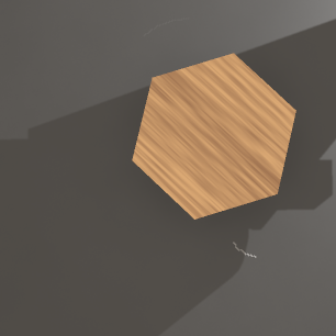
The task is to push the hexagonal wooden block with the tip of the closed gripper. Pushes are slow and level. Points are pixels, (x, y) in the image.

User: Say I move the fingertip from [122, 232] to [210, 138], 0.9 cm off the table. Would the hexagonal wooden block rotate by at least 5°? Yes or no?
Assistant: No
